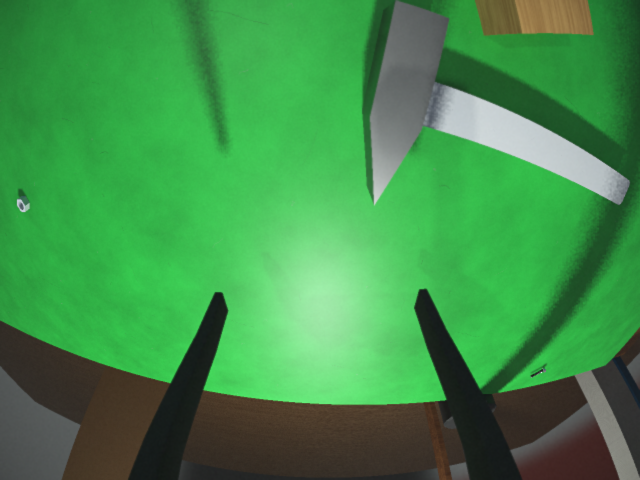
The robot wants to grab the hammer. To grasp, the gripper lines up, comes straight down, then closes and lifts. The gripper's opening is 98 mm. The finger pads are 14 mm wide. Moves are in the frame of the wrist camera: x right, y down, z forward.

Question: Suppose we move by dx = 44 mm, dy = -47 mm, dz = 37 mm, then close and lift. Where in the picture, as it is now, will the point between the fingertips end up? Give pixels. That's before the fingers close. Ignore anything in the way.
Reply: (391, 215)

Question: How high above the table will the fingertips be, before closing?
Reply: 5 mm

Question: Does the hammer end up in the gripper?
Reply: No.
